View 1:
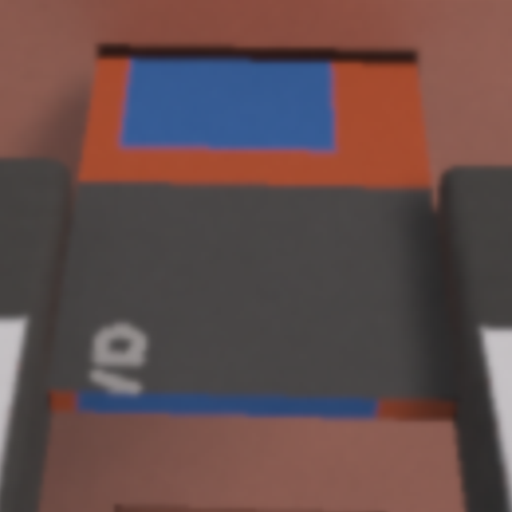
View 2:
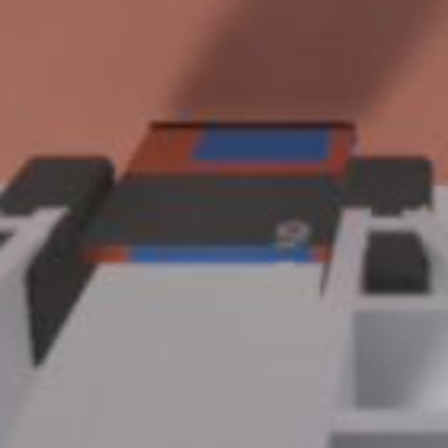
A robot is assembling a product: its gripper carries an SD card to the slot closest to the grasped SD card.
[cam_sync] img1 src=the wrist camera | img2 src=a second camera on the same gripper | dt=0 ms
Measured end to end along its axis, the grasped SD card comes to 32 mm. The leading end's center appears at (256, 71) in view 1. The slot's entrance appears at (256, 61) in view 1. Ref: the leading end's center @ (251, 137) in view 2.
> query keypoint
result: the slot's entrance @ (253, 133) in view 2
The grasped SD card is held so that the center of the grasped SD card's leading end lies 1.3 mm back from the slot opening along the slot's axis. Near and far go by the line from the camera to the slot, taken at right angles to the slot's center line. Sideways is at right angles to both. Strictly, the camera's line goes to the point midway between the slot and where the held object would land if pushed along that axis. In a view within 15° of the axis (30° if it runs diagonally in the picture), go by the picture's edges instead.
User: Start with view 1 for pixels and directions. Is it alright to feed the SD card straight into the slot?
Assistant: Yes. It's lined up and straight, so push it straight in.
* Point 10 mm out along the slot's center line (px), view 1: (255, 147)
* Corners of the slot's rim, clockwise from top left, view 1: (94, 43), (420, 49), (418, 79), (95, 73)
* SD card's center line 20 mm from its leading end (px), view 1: (253, 260)
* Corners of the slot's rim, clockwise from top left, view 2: (147, 121), (357, 122), (357, 144), (149, 144)
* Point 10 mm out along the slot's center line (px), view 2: (240, 164)
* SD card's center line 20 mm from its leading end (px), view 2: (225, 204)
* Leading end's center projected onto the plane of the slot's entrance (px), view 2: (253, 133)
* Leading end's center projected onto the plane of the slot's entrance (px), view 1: (256, 61)
